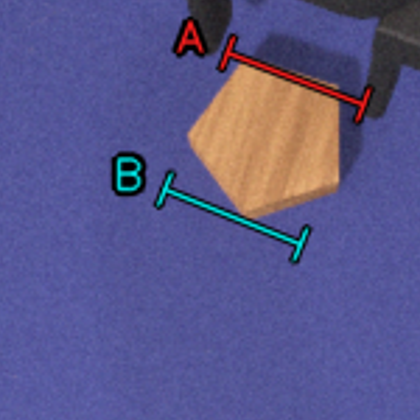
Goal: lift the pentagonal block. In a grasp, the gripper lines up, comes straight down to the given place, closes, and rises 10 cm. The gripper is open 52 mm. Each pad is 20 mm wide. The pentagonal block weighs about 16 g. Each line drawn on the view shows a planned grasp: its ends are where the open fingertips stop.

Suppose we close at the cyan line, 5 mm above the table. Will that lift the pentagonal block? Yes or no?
No
